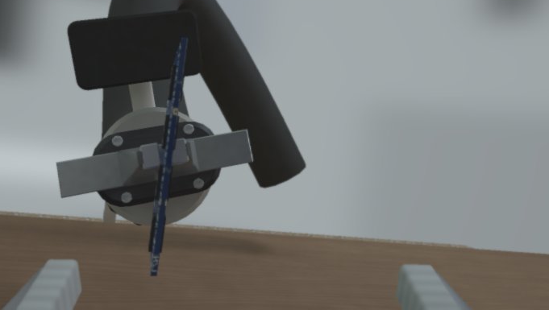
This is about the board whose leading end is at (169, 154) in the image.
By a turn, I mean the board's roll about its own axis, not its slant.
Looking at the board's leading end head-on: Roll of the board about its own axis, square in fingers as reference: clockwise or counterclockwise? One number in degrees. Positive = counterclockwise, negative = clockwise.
-17
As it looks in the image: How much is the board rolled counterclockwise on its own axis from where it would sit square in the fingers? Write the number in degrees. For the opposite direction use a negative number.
-17
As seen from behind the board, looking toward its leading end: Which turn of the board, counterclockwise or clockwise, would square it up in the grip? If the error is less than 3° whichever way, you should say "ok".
clockwise
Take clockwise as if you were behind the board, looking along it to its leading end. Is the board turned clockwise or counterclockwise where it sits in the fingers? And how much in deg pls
counterclockwise, 17°
